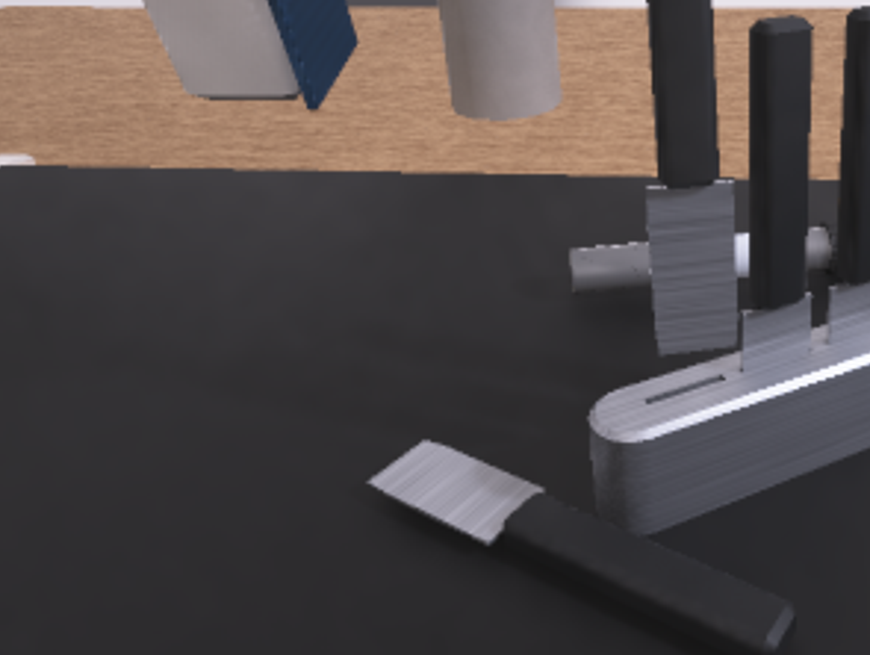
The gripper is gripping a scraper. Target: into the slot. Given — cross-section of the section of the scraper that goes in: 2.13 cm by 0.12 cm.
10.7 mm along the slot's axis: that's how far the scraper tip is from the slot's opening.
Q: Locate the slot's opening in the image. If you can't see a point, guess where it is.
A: (685, 389)

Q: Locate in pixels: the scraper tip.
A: (698, 350)

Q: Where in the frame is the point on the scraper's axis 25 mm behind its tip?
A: (693, 258)

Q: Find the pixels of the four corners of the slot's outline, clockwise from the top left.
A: (643, 399), (721, 374), (726, 379), (647, 405)

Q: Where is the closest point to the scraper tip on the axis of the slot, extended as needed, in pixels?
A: (684, 354)

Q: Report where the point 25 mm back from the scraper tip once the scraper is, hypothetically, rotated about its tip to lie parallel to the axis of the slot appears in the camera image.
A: (695, 262)

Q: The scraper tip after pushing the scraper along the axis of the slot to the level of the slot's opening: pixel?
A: (699, 385)

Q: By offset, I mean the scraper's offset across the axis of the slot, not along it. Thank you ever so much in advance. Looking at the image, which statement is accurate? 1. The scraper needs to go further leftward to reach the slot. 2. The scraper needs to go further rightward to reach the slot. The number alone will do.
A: 1

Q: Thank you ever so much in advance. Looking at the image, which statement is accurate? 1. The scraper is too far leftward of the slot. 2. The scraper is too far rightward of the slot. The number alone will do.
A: 2

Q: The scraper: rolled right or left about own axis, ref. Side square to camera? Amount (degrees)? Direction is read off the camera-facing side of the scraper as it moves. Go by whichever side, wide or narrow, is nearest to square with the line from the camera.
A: 8 degrees right

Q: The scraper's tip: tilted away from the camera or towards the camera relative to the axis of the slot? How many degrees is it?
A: 6 degrees towards

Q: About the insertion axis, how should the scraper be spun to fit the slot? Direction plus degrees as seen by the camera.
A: CCW 18°

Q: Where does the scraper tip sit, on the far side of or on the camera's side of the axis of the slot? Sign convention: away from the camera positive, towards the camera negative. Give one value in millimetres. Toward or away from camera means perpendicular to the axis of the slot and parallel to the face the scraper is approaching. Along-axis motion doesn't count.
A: 1.5

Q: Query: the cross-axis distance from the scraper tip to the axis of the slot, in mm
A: 3.9
